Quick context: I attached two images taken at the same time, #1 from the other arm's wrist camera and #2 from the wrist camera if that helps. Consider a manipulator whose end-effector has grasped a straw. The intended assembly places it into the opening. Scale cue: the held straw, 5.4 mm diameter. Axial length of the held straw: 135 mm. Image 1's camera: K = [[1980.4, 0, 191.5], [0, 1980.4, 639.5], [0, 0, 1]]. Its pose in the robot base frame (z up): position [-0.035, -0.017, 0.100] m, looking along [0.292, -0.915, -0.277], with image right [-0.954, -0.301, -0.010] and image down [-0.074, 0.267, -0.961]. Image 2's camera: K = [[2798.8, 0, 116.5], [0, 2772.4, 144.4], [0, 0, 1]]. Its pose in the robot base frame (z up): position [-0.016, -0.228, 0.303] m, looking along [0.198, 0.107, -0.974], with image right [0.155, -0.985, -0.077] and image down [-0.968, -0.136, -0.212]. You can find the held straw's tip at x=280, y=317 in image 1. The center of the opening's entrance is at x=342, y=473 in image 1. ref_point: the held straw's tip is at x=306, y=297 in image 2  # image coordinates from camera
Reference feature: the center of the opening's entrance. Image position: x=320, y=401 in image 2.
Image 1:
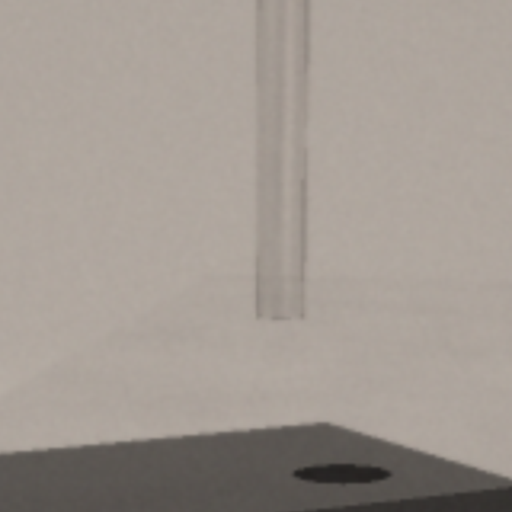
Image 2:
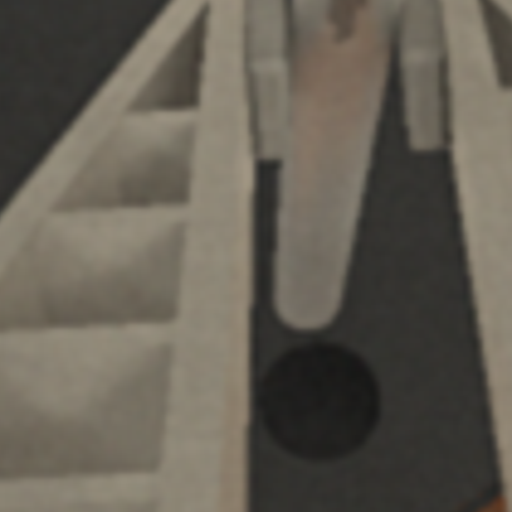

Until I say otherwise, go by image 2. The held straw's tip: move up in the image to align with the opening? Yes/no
No
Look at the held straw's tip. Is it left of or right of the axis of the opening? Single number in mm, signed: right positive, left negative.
-0.9
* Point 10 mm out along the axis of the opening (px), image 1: x=343, y=381
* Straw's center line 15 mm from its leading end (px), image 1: x=281, y=171
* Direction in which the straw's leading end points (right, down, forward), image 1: [0.01, 0.97, 0.25]
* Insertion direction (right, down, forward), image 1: [0.01, 0.96, 0.28]
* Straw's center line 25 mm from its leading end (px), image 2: x=314, y=244
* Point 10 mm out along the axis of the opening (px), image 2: x=319, y=387
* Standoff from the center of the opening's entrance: 16.9 mm
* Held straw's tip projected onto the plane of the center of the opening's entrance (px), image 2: x=309, y=327
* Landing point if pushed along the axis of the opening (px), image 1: x=280, y=474
